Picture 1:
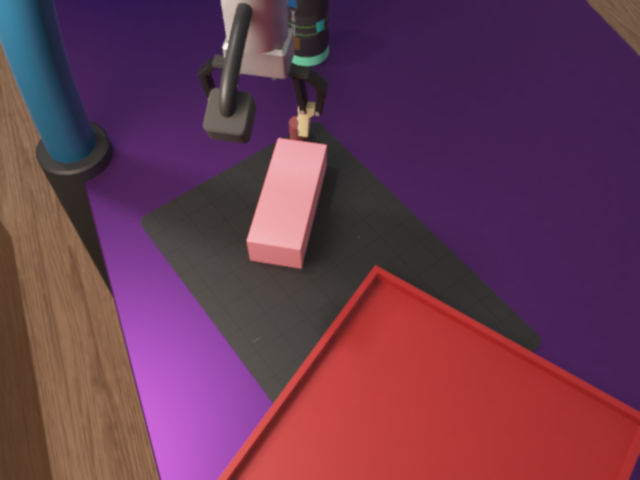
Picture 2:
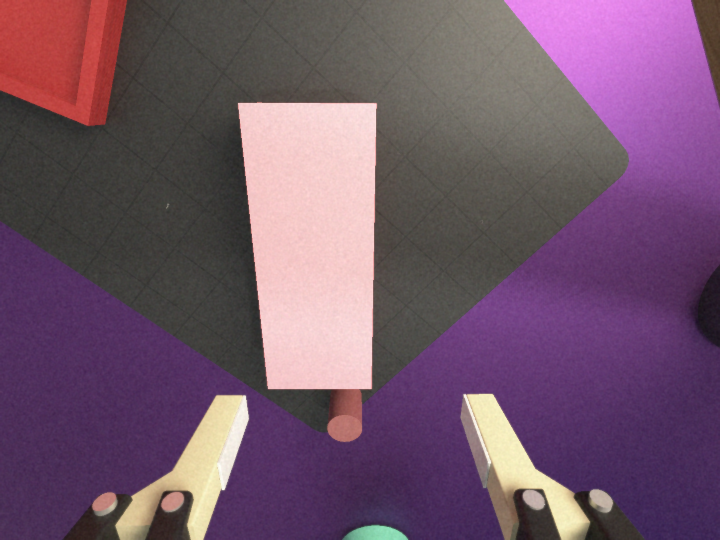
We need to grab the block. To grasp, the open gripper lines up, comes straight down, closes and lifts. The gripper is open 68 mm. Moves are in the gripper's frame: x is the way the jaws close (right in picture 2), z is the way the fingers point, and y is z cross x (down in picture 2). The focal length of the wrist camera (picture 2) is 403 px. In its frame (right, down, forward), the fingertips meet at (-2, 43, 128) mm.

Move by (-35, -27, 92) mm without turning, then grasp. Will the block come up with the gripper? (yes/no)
no

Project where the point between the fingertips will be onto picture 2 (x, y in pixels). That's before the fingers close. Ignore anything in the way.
(286, 236)

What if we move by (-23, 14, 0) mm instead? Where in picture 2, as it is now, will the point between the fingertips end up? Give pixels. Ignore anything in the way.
(285, 441)

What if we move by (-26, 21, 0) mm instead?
(279, 456)

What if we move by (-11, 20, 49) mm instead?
(330, 364)

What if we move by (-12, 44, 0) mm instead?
(322, 503)
